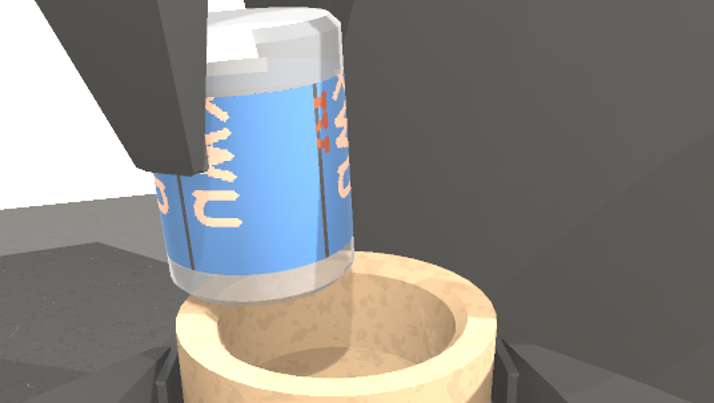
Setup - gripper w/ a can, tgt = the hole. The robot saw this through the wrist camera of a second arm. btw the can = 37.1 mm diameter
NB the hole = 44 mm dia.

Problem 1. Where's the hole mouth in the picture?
[335, 310]

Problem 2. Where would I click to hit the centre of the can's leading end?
[264, 269]

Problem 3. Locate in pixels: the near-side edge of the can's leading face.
[262, 305]

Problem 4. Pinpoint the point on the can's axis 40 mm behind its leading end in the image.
[241, 68]

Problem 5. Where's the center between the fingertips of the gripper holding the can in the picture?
[242, 139]

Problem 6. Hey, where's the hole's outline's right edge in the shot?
[453, 305]

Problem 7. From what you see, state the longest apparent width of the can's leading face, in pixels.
163 px

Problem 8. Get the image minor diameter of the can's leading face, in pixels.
66 px

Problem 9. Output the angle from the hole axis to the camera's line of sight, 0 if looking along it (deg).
63.6°

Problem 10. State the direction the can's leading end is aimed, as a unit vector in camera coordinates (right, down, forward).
[0.07, 0.90, 0.43]

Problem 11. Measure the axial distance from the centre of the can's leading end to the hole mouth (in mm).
1.2 mm

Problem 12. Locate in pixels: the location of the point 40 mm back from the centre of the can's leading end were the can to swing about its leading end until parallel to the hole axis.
[252, 67]

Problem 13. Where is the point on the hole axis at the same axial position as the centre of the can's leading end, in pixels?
[335, 304]

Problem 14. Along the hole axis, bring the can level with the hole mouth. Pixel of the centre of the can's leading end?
[264, 274]

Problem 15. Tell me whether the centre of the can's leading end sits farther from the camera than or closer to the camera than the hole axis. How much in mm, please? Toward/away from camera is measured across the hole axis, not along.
farther, 17.5 mm

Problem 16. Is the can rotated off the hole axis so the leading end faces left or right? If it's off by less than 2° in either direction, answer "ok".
right
